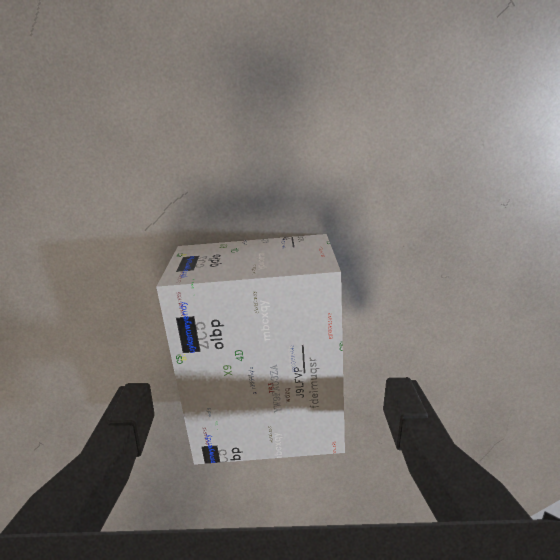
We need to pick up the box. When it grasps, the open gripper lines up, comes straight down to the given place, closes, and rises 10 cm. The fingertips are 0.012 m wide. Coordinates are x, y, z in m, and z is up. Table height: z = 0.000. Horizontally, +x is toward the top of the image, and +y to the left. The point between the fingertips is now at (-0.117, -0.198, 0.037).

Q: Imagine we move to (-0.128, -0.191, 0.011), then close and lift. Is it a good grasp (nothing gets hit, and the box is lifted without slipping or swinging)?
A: Yes.

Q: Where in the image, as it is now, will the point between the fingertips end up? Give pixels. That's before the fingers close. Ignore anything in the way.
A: (252, 378)

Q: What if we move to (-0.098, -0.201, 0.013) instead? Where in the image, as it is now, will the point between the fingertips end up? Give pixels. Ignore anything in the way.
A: (274, 317)

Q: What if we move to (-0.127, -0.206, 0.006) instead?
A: (288, 368)

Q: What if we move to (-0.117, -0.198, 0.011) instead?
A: (268, 355)

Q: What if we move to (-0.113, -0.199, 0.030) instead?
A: (269, 377)

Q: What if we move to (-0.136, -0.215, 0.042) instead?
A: (317, 449)

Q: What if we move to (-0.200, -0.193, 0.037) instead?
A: (257, 555)
